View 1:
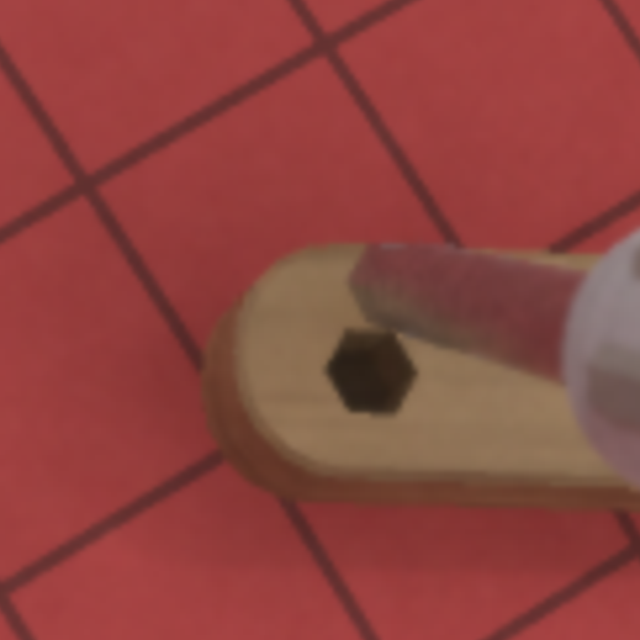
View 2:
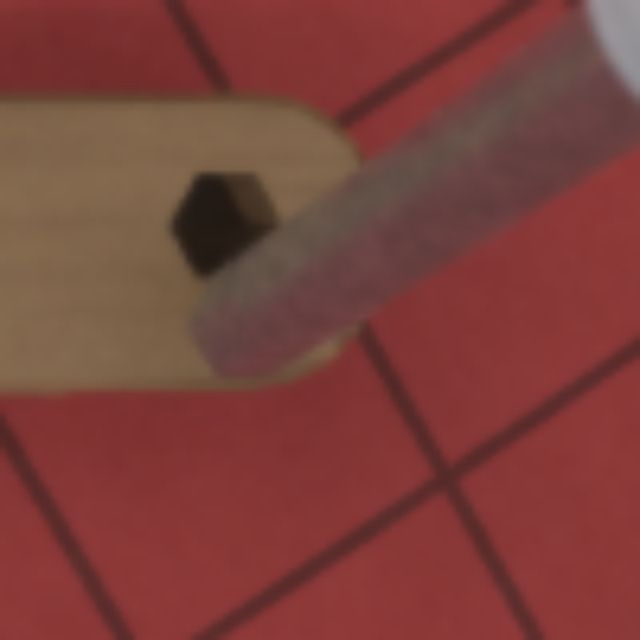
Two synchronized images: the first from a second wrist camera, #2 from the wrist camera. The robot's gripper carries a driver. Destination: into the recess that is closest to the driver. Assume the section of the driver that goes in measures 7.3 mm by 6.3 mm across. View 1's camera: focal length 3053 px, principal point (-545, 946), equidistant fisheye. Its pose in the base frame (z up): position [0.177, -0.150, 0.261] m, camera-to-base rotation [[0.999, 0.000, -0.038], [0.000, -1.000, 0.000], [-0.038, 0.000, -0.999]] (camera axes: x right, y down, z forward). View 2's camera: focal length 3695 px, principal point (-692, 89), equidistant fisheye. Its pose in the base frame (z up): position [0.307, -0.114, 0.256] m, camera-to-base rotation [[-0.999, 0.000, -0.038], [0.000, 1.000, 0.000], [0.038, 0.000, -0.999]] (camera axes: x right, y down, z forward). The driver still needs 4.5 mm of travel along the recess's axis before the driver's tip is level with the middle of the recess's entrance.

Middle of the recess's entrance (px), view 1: (371, 371)
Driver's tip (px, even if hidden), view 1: (389, 283)
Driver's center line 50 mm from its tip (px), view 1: (573, 327)
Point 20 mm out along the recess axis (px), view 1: (441, 321)
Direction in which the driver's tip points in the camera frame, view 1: [0.07, -0.26, 0.96]
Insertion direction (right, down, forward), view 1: [0.04, 0.00, 1.00]
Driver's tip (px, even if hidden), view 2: (238, 328)
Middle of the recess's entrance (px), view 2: (226, 225)
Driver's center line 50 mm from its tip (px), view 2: (541, 122)
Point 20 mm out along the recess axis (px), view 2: (322, 238)
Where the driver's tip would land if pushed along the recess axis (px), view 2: (218, 323)
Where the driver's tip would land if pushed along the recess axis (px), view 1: (374, 295)

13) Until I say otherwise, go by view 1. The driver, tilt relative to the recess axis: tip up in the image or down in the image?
Up

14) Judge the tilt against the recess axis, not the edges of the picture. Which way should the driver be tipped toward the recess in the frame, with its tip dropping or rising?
dropping

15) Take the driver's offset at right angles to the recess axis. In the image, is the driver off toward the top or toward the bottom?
Top

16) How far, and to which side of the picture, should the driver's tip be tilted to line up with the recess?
2° to the left

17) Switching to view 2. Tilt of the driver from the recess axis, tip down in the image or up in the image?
Down

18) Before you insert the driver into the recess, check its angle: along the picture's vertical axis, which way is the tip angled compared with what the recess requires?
Down
